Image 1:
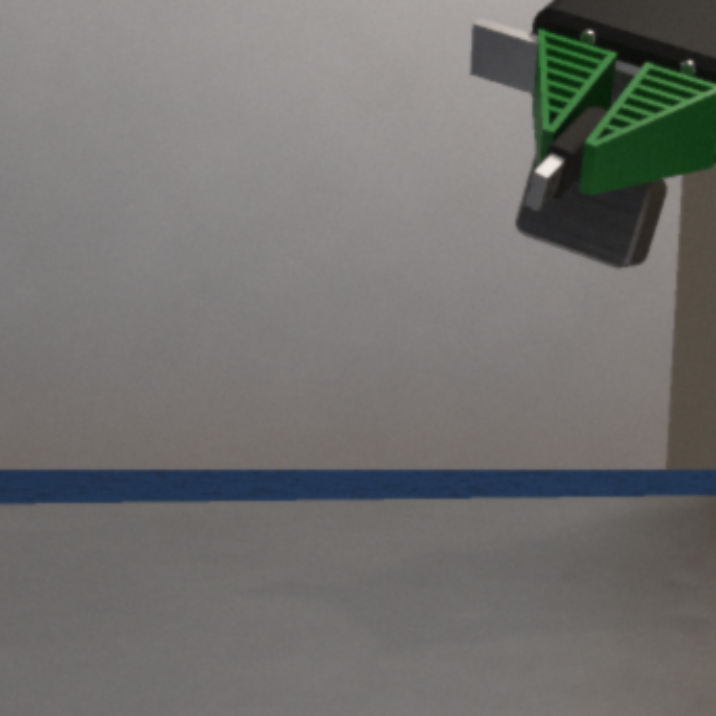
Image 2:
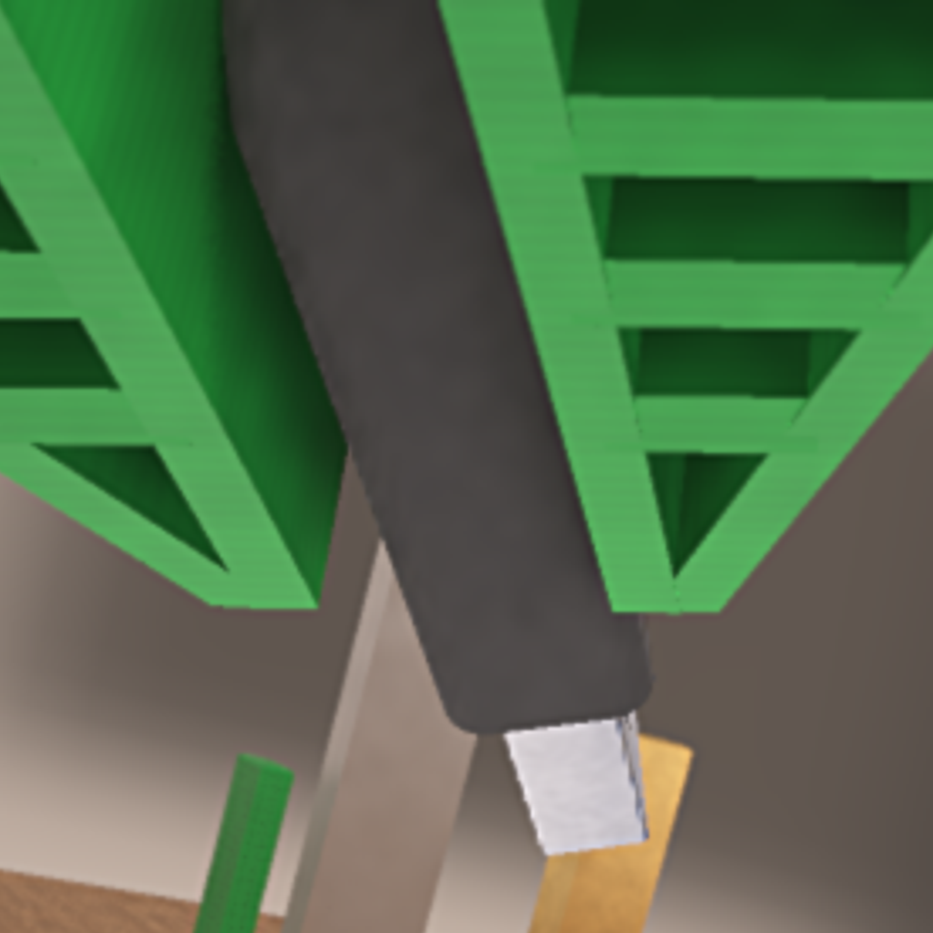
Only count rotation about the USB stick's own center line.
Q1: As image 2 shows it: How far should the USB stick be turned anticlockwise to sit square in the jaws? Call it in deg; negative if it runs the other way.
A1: -10
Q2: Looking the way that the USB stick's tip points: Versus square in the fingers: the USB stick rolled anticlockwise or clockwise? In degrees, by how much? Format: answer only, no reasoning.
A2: Anticlockwise, 10°
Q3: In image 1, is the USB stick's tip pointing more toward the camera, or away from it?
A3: Toward
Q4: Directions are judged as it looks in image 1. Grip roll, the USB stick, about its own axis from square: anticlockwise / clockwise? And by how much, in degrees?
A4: Clockwise, 10°
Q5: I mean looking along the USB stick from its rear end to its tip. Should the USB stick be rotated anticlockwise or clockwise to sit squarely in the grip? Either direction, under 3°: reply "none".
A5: Clockwise
